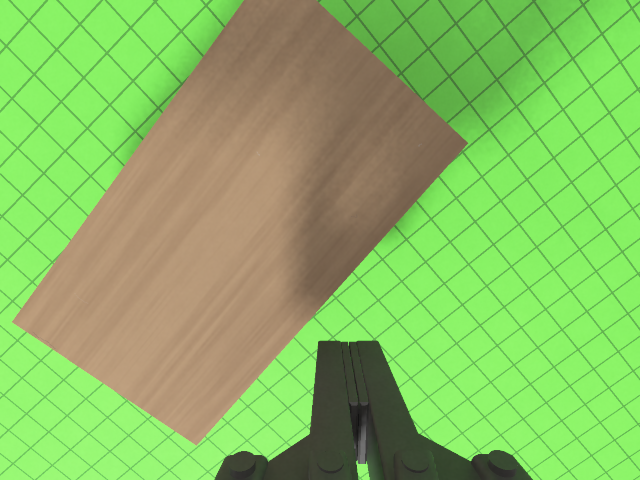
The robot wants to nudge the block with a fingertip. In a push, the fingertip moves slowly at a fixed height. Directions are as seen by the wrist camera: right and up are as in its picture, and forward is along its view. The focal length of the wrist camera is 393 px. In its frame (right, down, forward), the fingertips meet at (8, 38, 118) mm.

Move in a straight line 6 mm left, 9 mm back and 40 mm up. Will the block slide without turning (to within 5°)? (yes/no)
no
